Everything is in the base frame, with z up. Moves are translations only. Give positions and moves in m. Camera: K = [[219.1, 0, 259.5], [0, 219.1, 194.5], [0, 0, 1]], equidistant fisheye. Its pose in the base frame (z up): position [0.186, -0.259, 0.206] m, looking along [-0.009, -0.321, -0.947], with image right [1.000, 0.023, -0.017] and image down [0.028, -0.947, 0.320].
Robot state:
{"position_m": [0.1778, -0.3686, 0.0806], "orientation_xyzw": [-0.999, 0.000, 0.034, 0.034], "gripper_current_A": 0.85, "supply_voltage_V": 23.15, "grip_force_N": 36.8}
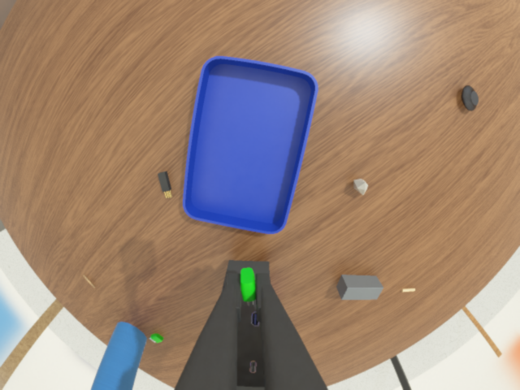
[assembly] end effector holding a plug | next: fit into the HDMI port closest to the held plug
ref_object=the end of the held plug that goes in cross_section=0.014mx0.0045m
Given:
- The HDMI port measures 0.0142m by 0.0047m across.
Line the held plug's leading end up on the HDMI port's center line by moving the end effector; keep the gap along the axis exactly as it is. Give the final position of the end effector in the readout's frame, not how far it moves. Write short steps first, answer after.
Now at [0.1778, -0.3686, 0.0806]
Move by [0.0040, 0.0000, 0.0051]
x: 0.1778 + 0.0040 = 0.1818
y: -0.3686 + 0.0000 = -0.3686
z: 0.0806 + 0.0051 = 0.0857
=> [0.1818, -0.3686, 0.0857]
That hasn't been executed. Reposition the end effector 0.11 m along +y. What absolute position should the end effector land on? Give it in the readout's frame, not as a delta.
[0.1778, -0.2586, 0.0806]
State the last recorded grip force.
36.8 N
